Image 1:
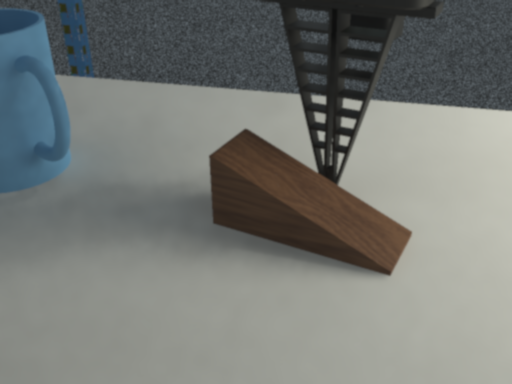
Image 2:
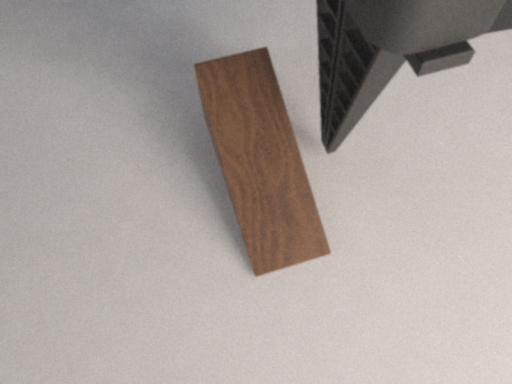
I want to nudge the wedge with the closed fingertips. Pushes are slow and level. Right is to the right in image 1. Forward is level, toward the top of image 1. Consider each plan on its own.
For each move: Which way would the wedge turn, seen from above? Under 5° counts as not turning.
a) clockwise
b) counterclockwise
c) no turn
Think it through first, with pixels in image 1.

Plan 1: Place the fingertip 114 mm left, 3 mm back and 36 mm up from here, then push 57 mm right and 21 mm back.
Center of mass: (286, 200)
Path: (155, 140) to (244, 154)
Looking along the push, its line passes 1 mm left of the center of mass.
That leaves almost no lever to turn it.
Answer: c

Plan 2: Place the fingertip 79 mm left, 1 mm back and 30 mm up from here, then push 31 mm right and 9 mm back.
Center of mass: (286, 200)
Path: (209, 146) to (257, 151)
Looking along the push, its line passes 19 mm left of the center of mass.
Pushing on the left turns it clockwise.
Answer: a

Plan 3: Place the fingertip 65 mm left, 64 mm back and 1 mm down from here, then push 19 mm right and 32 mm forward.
Center of mass: (286, 200)
Path: (229, 242) to (262, 213)
Looking along the push, its line passes 14 mm left of the center of mass.
Pushing on the left turns it clockwise.
Answer: a
